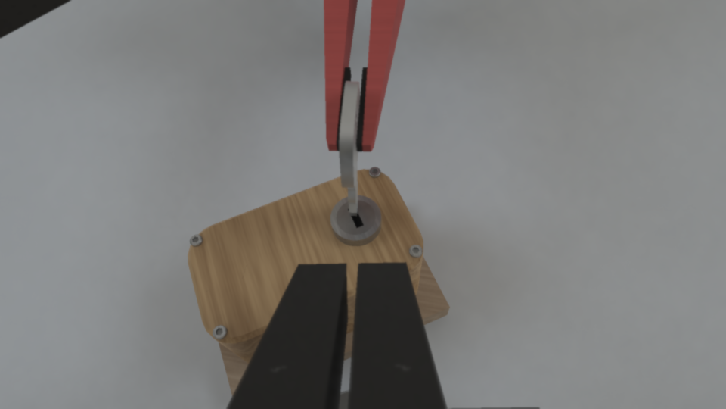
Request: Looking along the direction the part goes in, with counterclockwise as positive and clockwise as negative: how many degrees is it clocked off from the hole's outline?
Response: -26°
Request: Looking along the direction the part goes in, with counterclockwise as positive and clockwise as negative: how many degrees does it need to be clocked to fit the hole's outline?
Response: 26°
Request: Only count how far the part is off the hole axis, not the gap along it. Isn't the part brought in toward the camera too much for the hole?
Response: No
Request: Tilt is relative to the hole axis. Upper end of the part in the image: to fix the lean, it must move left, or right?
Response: left
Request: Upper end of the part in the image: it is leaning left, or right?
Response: right
